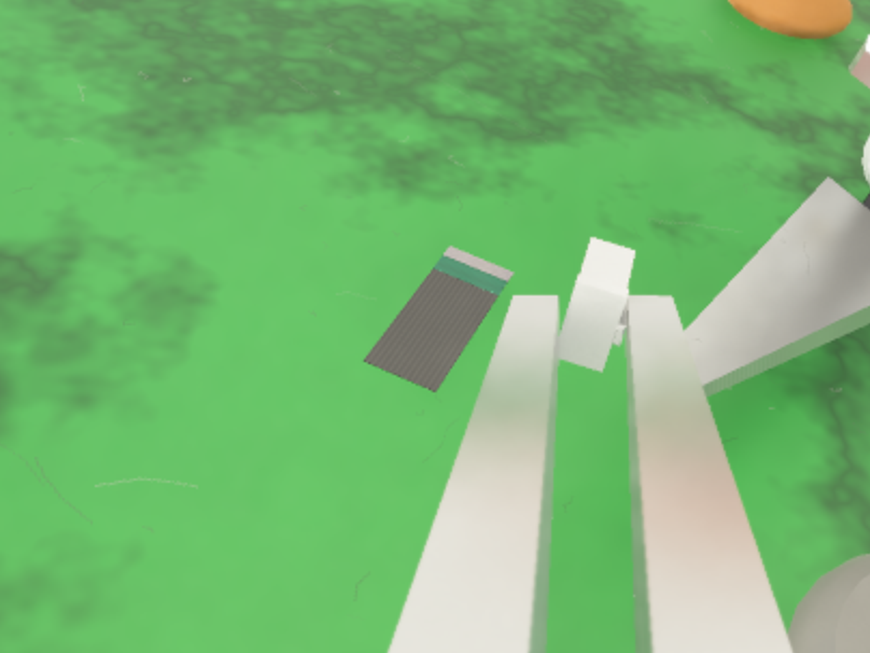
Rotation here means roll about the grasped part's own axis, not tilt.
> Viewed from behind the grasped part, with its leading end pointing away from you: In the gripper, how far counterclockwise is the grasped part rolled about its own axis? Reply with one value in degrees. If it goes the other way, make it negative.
-15
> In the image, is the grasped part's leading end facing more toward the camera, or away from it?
away
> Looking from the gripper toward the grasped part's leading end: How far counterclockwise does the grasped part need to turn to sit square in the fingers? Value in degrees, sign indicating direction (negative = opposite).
15
